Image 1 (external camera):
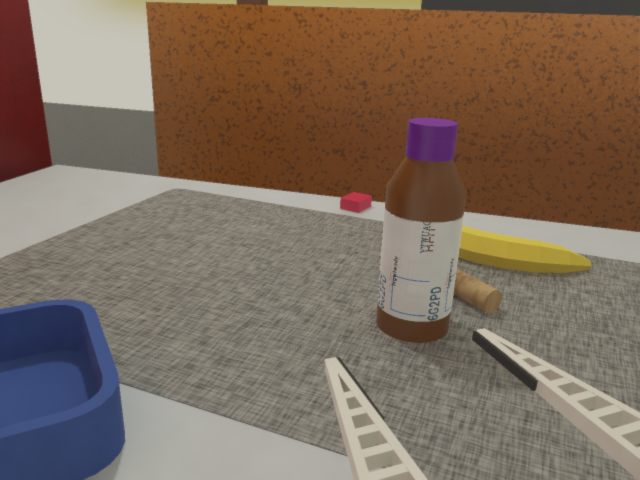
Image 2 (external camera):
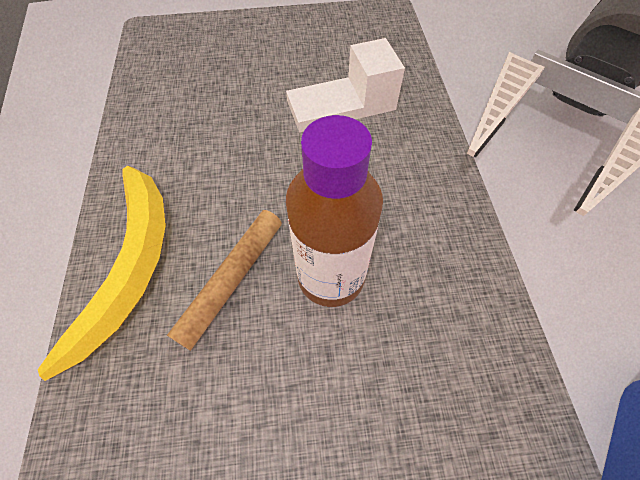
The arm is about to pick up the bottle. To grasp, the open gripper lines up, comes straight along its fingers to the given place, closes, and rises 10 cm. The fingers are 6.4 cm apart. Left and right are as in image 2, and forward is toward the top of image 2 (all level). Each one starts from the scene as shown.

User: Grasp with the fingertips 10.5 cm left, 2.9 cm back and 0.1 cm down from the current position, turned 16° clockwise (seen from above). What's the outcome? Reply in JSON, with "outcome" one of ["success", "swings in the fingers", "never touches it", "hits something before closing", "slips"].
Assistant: {"outcome": "slips"}

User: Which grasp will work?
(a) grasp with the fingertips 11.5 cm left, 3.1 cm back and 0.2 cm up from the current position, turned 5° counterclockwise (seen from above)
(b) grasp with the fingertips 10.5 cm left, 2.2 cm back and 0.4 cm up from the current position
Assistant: (a)

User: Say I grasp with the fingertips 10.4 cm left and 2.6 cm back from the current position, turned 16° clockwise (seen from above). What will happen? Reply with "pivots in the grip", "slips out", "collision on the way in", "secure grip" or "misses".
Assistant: slips out

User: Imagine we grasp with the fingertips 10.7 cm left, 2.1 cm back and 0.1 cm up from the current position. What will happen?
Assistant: It slips out as the fingers close.

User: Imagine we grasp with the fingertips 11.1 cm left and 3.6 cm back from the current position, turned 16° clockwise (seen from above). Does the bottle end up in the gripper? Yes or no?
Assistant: Yes

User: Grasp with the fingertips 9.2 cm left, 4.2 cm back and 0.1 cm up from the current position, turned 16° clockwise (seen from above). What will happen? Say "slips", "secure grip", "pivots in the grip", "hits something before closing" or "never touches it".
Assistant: hits something before closing
